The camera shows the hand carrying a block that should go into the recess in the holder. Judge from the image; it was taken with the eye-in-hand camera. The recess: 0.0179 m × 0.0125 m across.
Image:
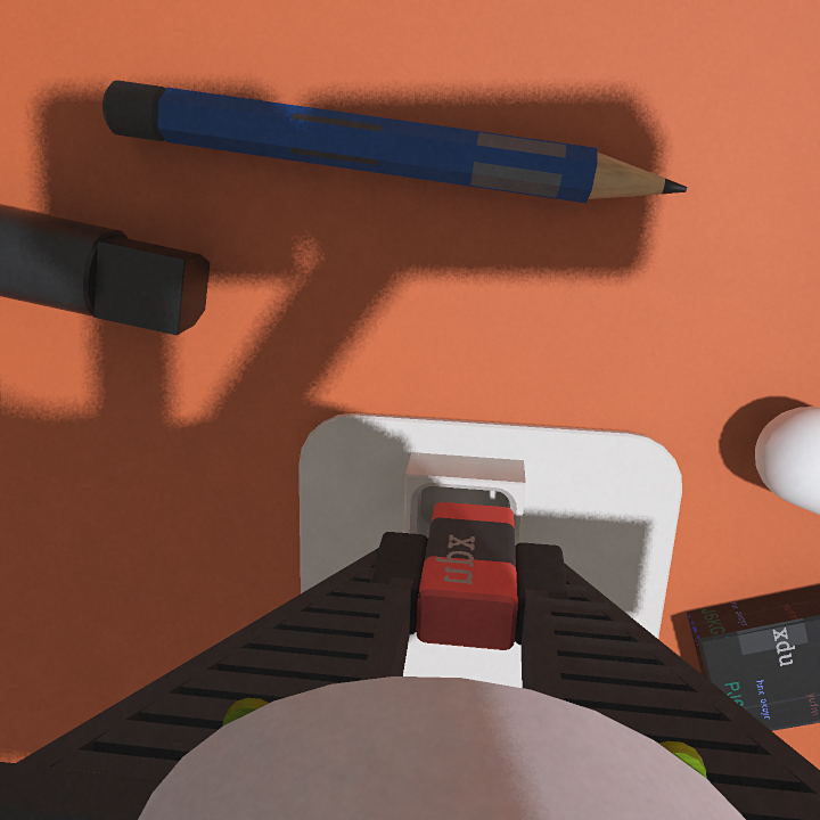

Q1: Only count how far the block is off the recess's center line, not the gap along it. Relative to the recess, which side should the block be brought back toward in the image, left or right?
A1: Left

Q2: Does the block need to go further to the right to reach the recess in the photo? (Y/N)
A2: N

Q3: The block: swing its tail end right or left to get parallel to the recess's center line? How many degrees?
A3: 0°

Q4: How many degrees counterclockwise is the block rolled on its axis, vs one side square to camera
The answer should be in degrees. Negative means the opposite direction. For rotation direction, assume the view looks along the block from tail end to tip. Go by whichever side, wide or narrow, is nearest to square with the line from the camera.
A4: 0

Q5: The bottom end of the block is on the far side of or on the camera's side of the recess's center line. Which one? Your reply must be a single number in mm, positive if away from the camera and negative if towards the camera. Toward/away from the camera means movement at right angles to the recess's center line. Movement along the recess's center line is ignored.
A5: -0.4

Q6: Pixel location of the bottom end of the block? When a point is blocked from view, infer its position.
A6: (472, 525)

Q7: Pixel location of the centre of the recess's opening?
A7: (462, 520)

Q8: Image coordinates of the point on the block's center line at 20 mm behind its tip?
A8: (468, 581)

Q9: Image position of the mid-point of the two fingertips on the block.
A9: (470, 558)

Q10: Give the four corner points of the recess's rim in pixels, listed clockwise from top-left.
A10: (417, 487), (511, 494), (506, 552), (415, 545)

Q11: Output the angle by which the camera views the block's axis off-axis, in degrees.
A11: 27°

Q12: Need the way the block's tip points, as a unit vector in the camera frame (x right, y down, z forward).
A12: [0.11, -0.32, 0.94]

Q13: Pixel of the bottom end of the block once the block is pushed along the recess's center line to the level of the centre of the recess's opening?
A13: (472, 519)

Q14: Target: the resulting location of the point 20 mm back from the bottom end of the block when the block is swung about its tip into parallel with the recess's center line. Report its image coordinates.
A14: (468, 581)

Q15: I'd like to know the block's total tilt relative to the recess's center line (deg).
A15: 0°
